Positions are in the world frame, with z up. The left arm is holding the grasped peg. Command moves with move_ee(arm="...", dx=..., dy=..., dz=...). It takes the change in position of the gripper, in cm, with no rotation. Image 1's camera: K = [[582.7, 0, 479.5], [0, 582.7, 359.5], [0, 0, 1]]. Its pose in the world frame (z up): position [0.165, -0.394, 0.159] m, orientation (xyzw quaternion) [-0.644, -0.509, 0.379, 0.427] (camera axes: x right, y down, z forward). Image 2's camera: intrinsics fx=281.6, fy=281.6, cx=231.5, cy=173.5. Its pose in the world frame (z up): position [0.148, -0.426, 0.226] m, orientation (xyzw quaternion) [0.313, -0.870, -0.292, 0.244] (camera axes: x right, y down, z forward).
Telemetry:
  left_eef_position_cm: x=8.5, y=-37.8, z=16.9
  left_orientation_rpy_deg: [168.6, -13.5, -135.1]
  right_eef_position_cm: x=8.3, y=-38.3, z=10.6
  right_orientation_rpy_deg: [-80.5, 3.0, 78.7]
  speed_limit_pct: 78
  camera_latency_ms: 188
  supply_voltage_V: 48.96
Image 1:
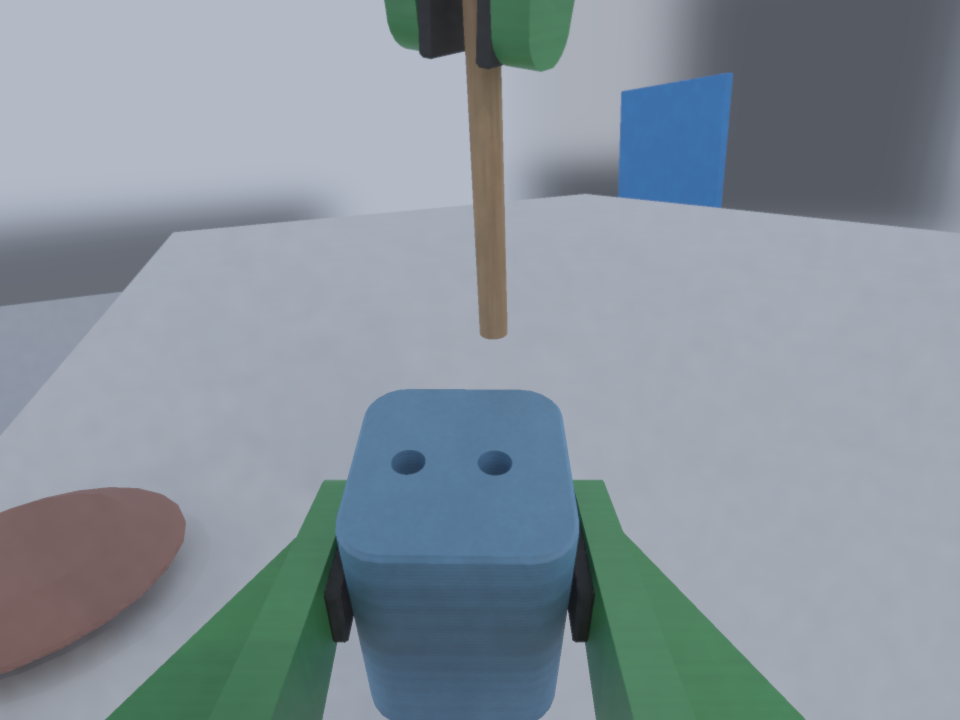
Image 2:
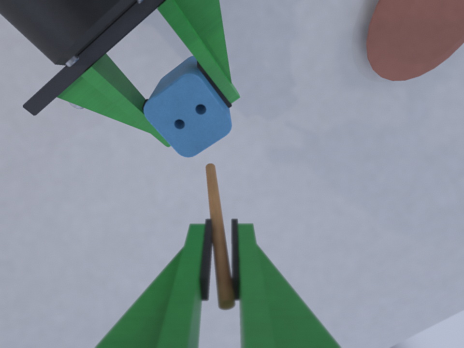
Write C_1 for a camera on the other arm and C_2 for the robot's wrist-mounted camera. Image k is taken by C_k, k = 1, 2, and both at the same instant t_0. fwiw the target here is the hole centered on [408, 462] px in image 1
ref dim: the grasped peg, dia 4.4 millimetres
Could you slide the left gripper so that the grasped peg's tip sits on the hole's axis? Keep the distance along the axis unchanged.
move_ee(arm="left", dx=1.9, dy=-1.6, dz=-0.5)

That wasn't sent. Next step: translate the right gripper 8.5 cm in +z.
move_ee(arm="right", dx=0.0, dy=0.0, dz=8.5)
